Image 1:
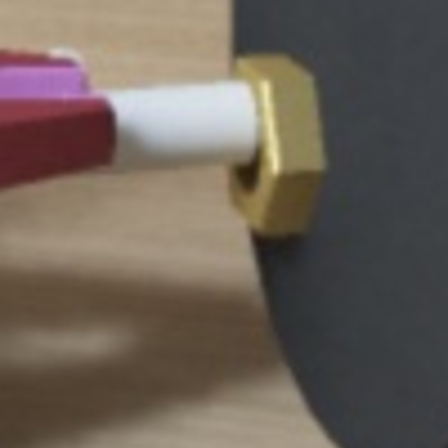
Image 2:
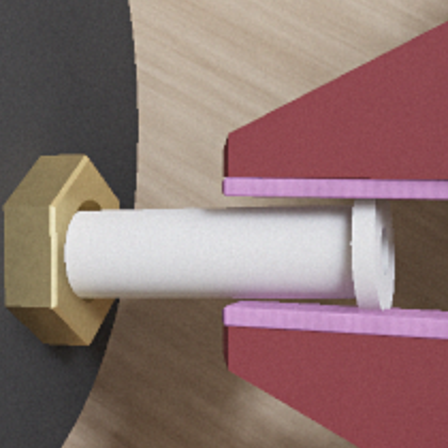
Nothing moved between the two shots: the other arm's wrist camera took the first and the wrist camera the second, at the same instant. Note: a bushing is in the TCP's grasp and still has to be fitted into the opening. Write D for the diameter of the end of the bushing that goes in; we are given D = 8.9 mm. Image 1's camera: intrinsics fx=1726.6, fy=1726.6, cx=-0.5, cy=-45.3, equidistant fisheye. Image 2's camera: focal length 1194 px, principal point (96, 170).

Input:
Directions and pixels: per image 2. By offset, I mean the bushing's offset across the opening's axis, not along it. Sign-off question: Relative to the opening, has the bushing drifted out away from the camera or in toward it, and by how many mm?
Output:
In toward the camera, 2.6 mm
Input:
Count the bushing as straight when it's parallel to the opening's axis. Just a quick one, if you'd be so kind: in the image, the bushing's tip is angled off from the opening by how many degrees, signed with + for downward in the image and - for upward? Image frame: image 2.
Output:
+2°
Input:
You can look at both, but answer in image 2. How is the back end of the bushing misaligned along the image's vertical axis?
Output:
Tilted up
